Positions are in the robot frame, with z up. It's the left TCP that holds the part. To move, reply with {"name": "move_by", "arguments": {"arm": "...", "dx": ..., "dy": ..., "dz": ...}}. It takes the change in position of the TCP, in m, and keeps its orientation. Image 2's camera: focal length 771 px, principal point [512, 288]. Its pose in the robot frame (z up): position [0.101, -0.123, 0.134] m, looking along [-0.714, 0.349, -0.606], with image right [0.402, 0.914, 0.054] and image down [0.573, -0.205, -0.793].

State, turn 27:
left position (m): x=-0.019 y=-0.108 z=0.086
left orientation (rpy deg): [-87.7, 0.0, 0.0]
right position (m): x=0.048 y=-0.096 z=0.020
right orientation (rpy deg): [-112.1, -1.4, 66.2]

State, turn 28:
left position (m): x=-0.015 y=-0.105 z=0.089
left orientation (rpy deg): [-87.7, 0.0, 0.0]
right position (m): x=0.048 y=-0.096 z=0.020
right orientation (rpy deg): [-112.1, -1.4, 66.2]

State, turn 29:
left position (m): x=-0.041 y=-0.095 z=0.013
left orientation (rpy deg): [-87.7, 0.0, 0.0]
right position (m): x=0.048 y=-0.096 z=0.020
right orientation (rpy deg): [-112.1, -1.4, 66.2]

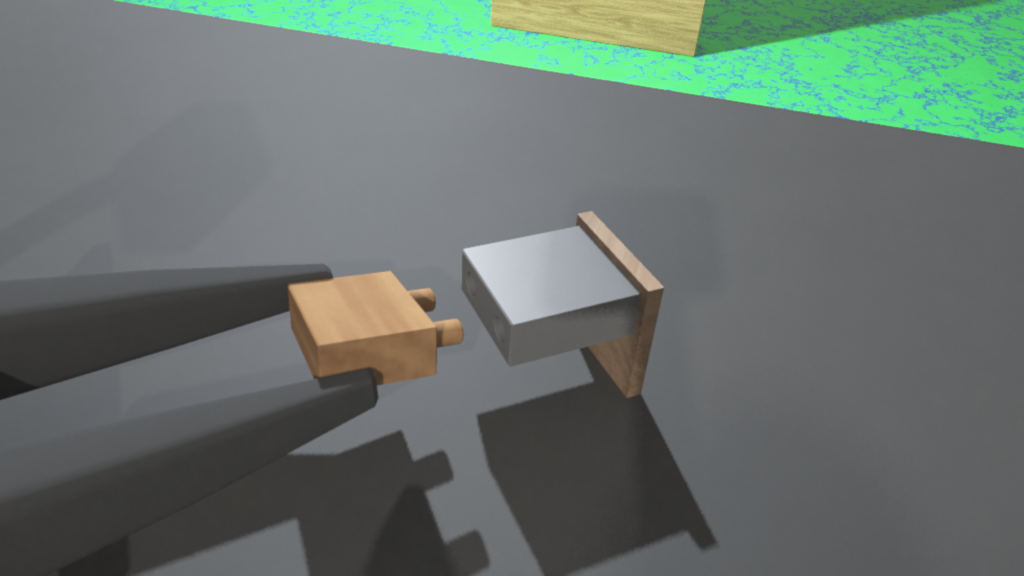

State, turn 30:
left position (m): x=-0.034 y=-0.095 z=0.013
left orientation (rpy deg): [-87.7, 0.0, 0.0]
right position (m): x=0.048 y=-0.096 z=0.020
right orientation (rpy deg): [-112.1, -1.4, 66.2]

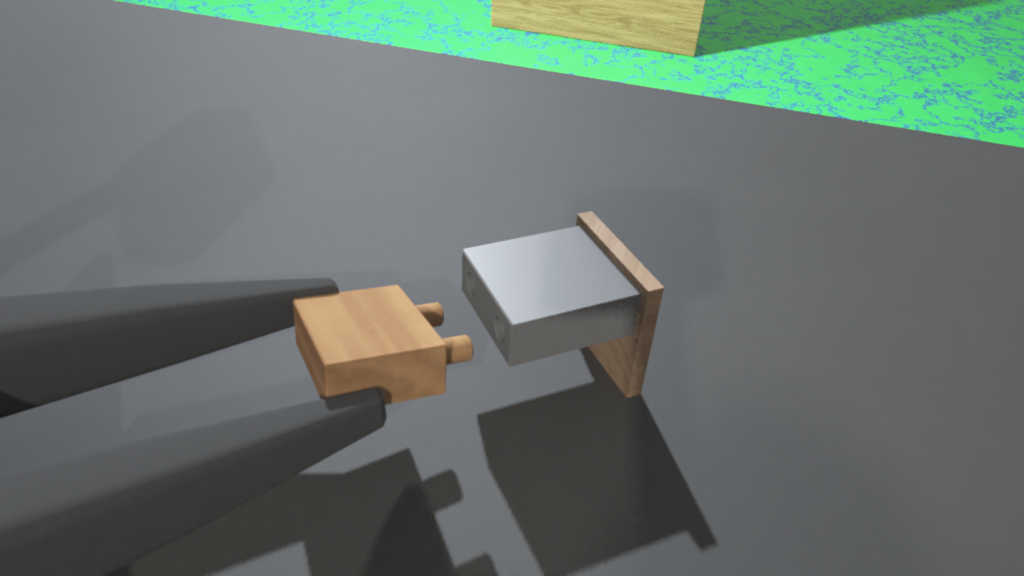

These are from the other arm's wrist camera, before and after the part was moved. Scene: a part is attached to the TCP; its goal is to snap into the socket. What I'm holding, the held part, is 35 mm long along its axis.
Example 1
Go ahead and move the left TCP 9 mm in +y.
{"name": "move_by", "arguments": {"arm": "left", "dx": 0.000, "dy": 0.009, "dz": 0.000}}

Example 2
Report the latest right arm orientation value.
[-112.1, -1.4, 66.2]
